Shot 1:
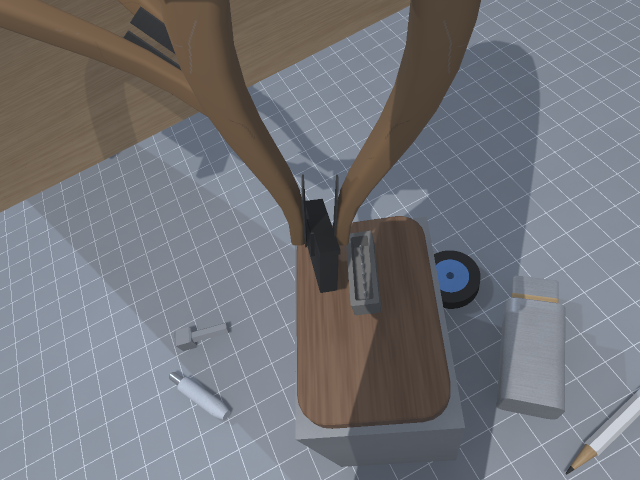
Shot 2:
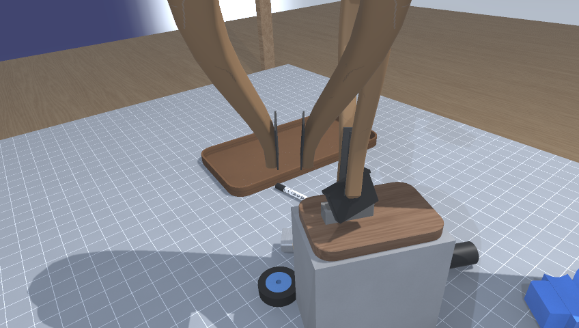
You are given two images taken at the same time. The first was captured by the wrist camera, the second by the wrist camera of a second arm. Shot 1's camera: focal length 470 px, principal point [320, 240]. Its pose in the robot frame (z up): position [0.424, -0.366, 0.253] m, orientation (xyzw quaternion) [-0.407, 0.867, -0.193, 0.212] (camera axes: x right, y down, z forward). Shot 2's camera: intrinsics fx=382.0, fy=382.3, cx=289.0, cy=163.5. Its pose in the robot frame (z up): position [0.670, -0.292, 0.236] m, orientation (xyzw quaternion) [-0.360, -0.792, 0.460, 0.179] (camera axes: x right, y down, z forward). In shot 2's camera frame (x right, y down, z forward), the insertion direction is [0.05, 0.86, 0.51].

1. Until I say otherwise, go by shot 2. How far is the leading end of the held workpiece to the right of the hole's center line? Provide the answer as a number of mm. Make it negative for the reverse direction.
6.0

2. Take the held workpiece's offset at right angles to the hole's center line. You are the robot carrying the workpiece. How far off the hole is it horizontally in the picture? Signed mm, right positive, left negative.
+6.0 mm

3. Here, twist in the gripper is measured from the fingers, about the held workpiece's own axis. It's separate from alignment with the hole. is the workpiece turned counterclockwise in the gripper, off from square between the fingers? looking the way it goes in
yes

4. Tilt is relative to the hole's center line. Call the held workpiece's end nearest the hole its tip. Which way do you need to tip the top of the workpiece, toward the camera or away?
toward

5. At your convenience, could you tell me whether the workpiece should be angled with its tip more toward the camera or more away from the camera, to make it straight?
Away

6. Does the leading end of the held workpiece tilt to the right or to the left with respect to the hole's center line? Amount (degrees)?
Right, 20°

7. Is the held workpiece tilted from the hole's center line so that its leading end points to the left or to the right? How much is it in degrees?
Right, 20°

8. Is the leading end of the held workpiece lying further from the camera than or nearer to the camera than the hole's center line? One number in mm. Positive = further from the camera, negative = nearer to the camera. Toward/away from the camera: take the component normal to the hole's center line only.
-14.0

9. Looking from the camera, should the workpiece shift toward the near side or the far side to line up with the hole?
Far side

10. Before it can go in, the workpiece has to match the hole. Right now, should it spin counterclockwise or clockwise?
clockwise

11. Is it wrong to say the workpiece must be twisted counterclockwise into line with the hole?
Yes
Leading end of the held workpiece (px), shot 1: [321, 265]
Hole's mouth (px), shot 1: [361, 266]
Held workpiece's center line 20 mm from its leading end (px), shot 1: [321, 226]
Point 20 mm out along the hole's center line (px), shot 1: [354, 241]
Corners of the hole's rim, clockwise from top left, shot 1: [350, 237], [367, 235], [373, 298], [355, 300]
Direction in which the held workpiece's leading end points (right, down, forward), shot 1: [0.00, 0.74, 0.67]
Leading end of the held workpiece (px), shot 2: [357, 210]
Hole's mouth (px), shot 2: [347, 203]
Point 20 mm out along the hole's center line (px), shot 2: [348, 176]
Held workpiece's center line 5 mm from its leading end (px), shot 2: [354, 203]
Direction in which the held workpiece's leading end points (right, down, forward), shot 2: [0.37, 0.86, 0.35]
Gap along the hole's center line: 5.5 mm
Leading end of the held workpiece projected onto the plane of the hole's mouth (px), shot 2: [356, 217]
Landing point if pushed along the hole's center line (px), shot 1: [324, 272]

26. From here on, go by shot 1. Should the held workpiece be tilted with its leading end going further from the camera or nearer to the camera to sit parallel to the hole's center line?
Further
